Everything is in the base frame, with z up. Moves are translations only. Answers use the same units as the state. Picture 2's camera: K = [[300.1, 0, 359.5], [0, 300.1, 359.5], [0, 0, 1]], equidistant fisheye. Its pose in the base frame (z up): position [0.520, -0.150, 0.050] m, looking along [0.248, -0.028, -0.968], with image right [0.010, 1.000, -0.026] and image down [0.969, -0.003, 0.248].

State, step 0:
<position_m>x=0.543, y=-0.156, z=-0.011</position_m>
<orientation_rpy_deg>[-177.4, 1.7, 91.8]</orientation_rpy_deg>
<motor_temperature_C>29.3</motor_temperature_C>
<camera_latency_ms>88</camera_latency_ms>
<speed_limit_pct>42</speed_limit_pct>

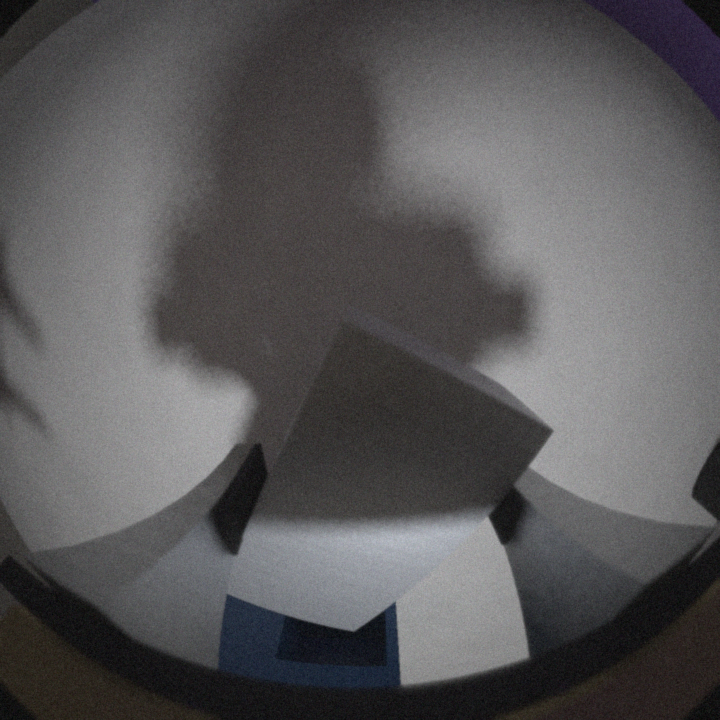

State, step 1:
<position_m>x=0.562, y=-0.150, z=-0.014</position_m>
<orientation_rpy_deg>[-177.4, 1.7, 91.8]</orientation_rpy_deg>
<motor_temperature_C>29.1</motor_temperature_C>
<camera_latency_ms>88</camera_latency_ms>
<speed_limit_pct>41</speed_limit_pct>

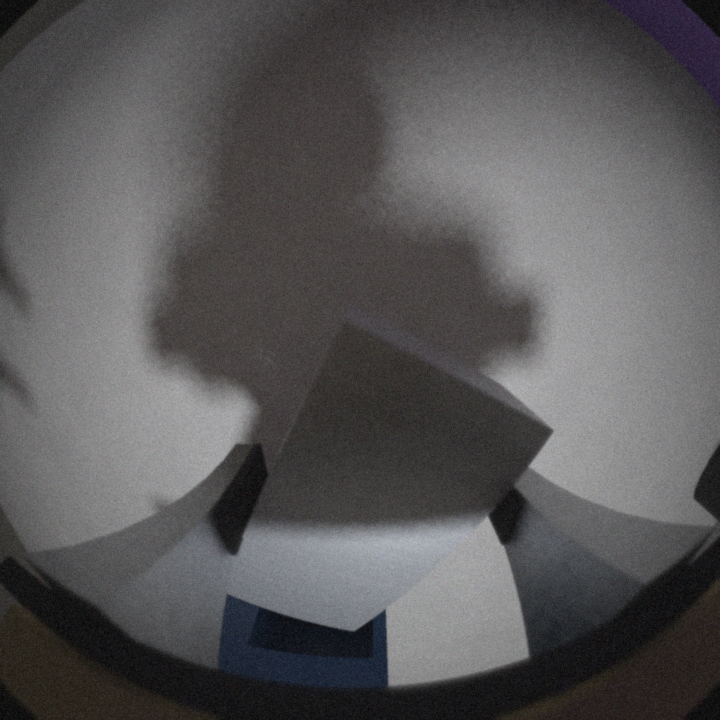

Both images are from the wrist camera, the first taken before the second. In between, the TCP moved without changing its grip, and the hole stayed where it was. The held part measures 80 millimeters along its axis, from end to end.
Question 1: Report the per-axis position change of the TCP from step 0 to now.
x=0.019, y=0.006, z=-0.003
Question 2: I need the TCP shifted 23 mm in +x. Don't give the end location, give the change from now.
x=0.023, y=0.000, z=0.000
